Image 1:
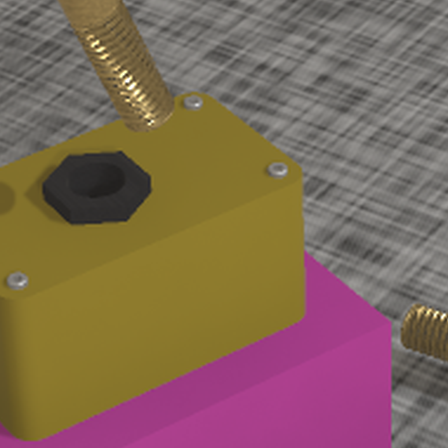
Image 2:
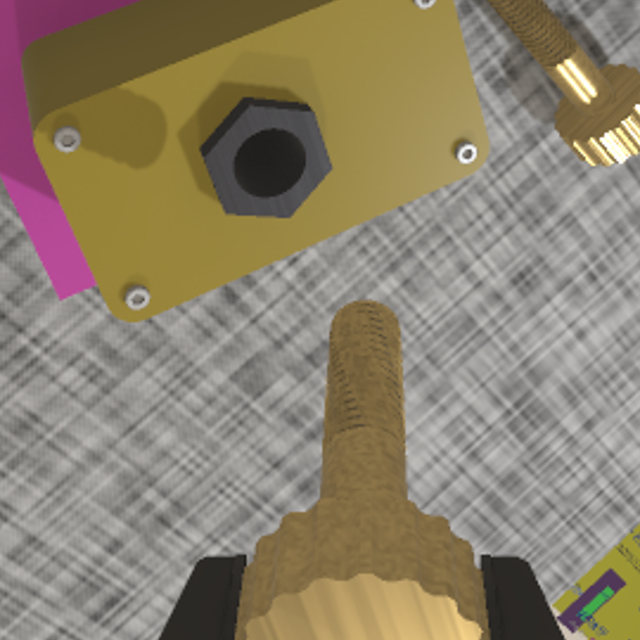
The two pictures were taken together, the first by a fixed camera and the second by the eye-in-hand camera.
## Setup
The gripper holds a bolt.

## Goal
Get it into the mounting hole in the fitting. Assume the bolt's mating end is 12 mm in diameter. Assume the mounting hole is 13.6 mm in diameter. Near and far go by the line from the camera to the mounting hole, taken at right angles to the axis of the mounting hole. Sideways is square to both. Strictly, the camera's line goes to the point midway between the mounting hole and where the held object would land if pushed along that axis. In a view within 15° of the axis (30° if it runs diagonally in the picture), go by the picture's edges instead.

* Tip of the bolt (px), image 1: [150, 114]
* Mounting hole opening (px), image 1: [96, 179]
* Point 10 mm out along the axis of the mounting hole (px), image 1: [93, 142]
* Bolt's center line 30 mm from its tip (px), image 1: [95, 10]
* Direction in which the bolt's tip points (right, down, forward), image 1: [0.39, 0.72, 0.58]
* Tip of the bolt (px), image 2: [365, 328]
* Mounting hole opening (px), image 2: [270, 163]
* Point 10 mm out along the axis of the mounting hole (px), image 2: [285, 187]
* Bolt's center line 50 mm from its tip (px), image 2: [363, 571]
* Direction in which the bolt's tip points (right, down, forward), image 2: [-0.01, -0.34, 0.94]
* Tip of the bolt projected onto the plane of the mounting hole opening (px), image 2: [316, 248]
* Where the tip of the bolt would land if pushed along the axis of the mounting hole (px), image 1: [157, 219]
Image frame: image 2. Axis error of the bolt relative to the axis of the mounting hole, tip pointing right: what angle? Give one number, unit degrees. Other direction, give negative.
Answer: 18
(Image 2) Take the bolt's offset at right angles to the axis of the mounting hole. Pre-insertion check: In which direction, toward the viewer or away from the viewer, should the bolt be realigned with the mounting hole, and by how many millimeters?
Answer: Toward the viewer, 20.8 mm
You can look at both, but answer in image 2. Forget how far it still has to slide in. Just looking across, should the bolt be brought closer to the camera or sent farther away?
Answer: closer
